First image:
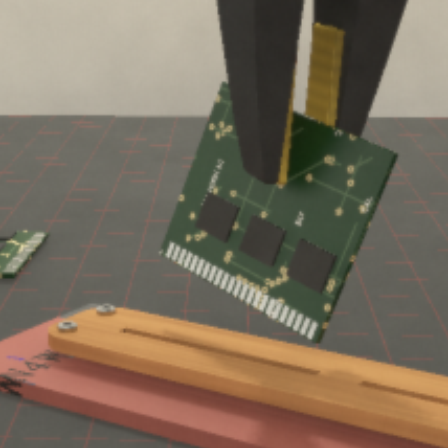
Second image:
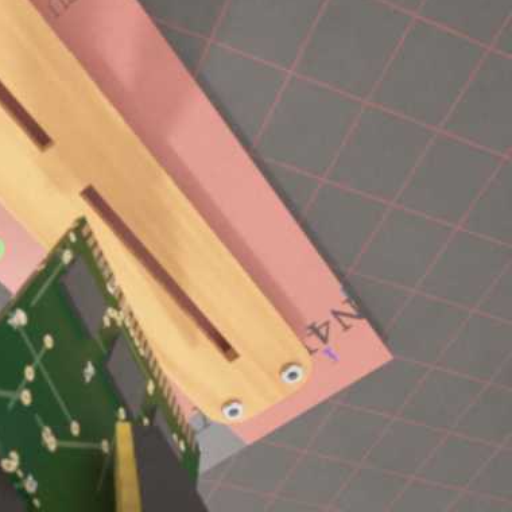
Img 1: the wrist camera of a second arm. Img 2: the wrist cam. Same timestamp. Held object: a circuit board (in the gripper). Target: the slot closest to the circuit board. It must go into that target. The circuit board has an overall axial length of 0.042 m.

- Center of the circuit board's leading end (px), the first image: (234, 296)
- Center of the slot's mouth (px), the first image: (215, 350)
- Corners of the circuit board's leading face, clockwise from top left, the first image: (160, 254), (164, 255), (318, 343), (313, 342)
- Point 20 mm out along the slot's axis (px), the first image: (216, 262)
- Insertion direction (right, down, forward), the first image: [0.00, 0.94, 0.34]
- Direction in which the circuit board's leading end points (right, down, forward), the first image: [-0.34, 0.90, 0.26]
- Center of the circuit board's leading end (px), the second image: (141, 337)
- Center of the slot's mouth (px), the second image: (165, 281)
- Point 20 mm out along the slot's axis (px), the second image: (192, 349)
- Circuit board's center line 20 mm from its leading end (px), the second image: (115, 417)
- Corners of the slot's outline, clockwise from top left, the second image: (77, 193), (90, 183), (241, 356), (229, 363)
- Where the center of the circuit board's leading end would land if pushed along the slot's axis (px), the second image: (132, 303)
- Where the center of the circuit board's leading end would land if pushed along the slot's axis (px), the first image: (233, 340)
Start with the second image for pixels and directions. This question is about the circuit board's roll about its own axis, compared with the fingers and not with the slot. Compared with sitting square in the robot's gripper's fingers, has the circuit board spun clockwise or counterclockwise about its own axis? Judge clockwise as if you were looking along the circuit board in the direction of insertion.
Counterclockwise
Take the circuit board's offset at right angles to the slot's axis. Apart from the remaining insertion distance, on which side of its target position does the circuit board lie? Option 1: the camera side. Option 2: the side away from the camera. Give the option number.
2
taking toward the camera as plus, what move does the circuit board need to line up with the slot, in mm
+2.7 mm
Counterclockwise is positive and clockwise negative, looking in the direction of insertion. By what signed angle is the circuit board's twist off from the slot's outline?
-11°
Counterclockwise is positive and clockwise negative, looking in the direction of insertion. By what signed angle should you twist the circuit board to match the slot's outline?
+11°
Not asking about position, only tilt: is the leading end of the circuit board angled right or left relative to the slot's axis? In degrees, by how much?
18 degrees right
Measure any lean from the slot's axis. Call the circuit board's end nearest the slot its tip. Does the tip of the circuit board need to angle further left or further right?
Further left
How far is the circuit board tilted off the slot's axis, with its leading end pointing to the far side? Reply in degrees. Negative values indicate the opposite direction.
9
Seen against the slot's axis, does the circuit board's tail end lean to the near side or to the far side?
Near side
